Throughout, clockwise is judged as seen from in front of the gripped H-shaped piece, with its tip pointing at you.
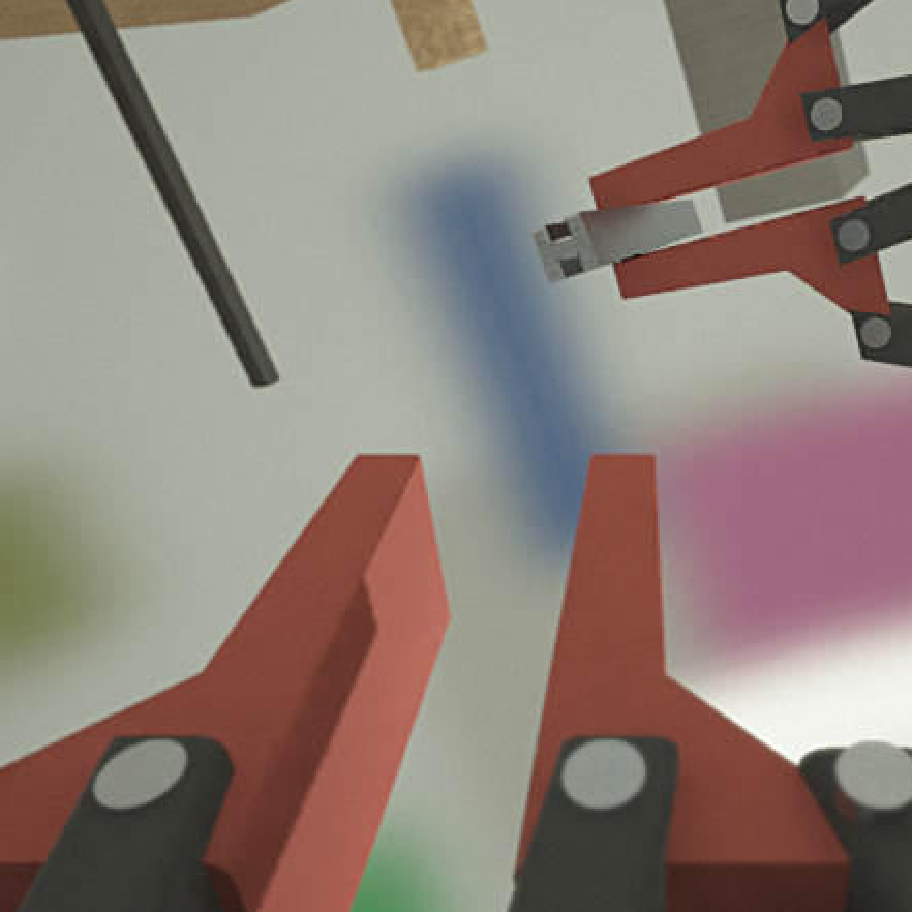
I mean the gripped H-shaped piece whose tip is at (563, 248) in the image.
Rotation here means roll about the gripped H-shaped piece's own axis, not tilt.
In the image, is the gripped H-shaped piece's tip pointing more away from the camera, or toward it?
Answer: toward
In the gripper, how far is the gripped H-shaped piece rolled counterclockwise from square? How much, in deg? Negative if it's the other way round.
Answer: 5
